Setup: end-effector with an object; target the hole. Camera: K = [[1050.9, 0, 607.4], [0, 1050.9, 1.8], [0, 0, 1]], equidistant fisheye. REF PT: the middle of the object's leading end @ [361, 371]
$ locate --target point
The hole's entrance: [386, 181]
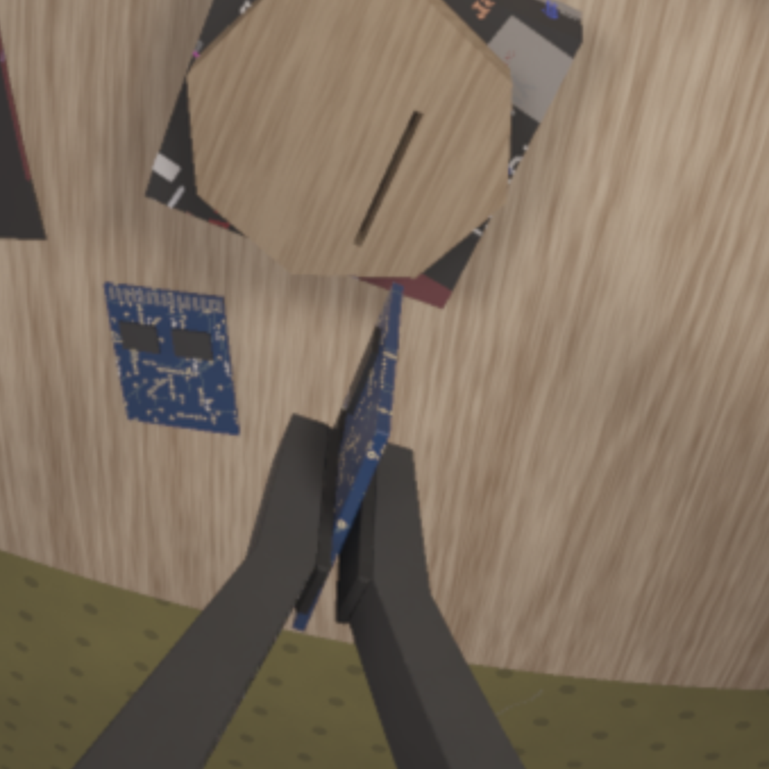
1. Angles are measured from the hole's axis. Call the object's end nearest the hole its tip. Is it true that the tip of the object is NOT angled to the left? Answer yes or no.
yes

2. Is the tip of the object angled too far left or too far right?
Too far right

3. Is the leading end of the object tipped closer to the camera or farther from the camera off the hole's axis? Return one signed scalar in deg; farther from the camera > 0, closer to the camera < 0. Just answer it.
12.0

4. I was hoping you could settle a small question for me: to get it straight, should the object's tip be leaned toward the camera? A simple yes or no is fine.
Yes

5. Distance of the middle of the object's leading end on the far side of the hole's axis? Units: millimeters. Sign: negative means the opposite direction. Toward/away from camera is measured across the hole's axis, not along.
4.7

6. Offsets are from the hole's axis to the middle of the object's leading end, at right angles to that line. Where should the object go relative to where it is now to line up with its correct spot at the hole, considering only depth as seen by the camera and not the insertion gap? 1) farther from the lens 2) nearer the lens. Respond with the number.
2

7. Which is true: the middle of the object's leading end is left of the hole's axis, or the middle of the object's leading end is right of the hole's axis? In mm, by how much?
1.5 mm left
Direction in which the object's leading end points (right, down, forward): [-0.15, -0.12, 0.98]
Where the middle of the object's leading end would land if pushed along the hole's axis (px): [376, 201]
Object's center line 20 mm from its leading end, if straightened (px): [354, 465]
